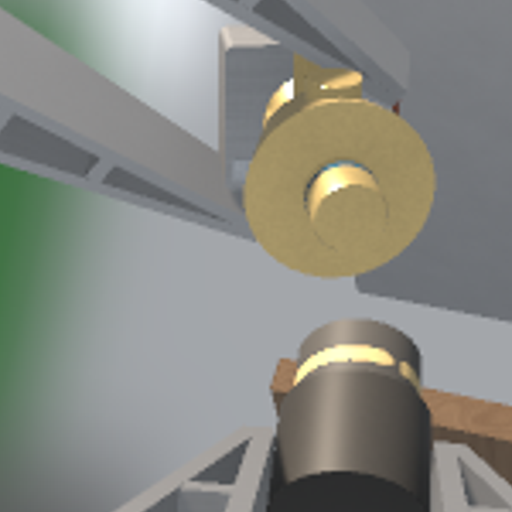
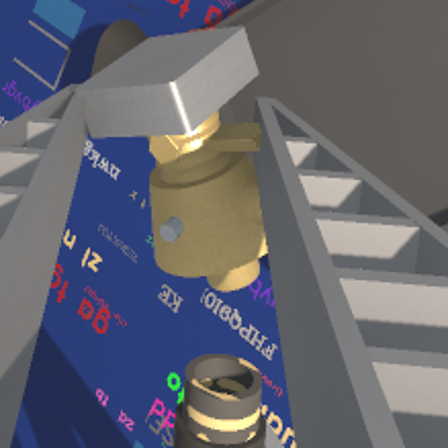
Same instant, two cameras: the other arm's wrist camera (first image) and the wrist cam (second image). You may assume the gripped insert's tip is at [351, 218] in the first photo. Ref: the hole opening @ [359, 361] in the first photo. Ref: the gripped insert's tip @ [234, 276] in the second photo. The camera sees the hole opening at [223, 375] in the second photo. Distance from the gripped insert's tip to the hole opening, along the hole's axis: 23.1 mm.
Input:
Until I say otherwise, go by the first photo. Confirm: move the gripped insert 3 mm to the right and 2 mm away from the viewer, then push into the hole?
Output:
No. Swing the gripped insert's back end 12.7° to the right and 17.7° toward the viewer, pivoting on its tip. Then make that move, and slide it straight in.
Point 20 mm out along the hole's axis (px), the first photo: [368, 248]
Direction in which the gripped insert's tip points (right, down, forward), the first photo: [0.15, 0.44, -0.88]
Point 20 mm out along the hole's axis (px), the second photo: [230, 281]
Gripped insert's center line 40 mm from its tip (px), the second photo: [168, 83]
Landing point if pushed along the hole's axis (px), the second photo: [226, 386]
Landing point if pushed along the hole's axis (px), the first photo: [339, 347]
